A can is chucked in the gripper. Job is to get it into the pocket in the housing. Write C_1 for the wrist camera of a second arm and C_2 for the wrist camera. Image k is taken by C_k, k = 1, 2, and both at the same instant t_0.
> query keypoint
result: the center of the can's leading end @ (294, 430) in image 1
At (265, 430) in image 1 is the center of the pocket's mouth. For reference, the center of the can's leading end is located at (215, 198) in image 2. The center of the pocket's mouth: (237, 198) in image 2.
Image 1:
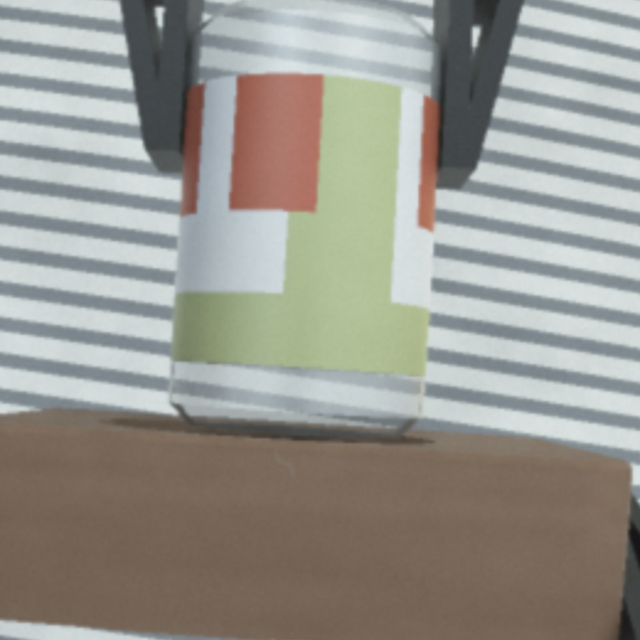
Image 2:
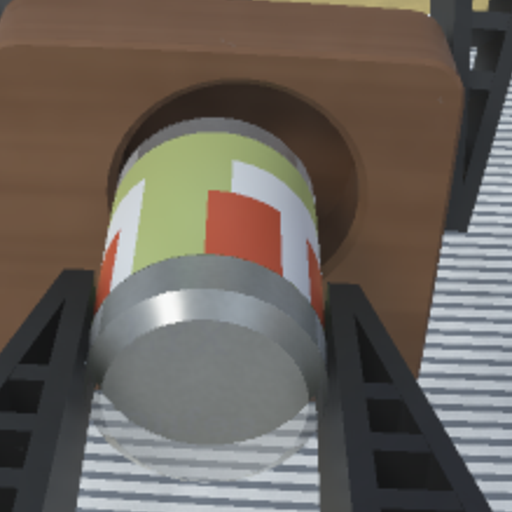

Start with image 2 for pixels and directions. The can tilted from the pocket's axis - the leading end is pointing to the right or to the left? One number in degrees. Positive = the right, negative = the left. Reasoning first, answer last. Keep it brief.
Leading end at (215, 198)
30 mm back along its center line: (207, 348)
If it were straight, that would be at (207, 348)
The difference has a component of 0.1 px to the right
At about 9.9 px/mm, that's 0.1 / 9.9 = 0.0 mm
Its tail end leans asin(0.0 / 30) = 0° that way
Answer: 0
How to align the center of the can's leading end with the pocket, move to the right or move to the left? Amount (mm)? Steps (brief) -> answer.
Leading end at (215, 198), pocket at (237, 198)
Gap along the axis ≈ 0.2 mm
Pushed straight in, it lands at (215, 198)
Its miss has a component of 22.3 px to the left
Scale that way ≈ 8.25 px/mm
Offset = 22.3 / 8.25 = 2.7 mm
Answer: Right, 2.7 mm
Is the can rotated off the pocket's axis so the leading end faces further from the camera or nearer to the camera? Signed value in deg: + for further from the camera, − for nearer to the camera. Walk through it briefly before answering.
If it were straight, the can would be seen about 30° from end-on
It's seen about 30° from end-on
Its tail end leans 30 - 30 = 0°
Answer: 0
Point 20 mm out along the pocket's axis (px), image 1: (278, 218)
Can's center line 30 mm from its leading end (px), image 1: (312, 114)
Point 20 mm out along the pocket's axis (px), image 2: (235, 291)
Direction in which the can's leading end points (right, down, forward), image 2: [0.07, -0.57, 0.82]
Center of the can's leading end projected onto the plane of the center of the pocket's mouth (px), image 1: (293, 432)
